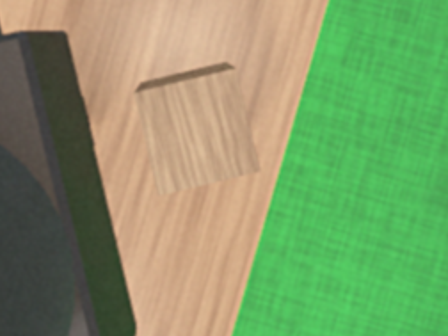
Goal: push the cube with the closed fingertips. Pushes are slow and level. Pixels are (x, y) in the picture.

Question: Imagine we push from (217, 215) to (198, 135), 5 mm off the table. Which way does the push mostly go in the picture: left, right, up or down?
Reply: up

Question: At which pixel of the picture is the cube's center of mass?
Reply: (195, 122)

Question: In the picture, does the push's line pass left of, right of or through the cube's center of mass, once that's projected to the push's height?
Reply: Through it

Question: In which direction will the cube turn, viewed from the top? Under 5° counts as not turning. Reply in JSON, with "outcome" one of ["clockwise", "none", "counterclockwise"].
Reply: {"outcome": "none"}
